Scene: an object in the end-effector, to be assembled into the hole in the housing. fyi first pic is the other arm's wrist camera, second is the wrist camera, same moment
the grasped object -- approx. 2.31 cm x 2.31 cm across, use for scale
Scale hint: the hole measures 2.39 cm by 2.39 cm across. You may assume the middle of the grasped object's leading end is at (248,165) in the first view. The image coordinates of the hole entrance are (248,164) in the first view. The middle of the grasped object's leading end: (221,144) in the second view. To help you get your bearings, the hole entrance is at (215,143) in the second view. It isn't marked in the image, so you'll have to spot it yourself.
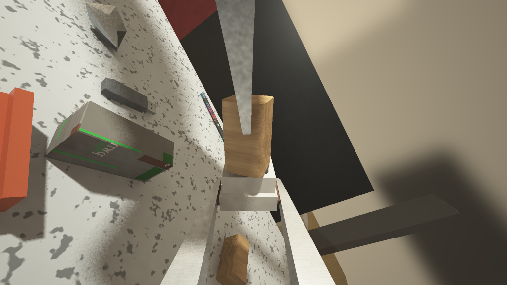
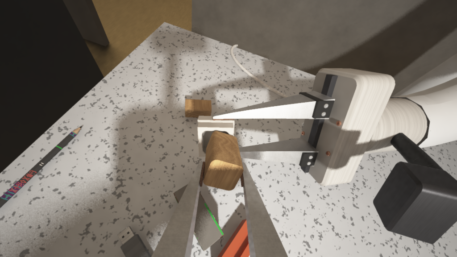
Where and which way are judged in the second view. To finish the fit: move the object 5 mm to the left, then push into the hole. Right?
No. Swing the object's rear end 2° to the left, pivoting on its tip. Turn it 20° anticlockwise, as seen from its rear end. Then make that move, and guide it straight in.
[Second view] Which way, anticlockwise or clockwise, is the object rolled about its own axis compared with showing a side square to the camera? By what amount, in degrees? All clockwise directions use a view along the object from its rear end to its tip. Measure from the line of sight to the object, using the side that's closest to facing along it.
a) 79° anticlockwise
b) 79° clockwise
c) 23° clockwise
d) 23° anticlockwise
c
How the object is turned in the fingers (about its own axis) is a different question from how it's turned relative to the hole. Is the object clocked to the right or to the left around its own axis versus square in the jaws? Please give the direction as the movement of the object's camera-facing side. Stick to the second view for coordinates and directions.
right
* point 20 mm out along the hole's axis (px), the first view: (248,134)
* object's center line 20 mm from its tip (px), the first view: (248,134)
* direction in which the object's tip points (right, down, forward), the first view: [-0.01, 0.92, 0.40]
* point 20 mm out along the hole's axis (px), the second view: (214,156)
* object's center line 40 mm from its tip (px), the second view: (223,175)
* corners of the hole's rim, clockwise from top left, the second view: (201,131), (229,131), (228,154), (202,154)
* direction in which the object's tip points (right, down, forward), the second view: [-0.06, -0.44, 0.89]
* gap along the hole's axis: 2 mm
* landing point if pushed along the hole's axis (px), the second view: (221,143)
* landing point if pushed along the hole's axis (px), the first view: (248,168)
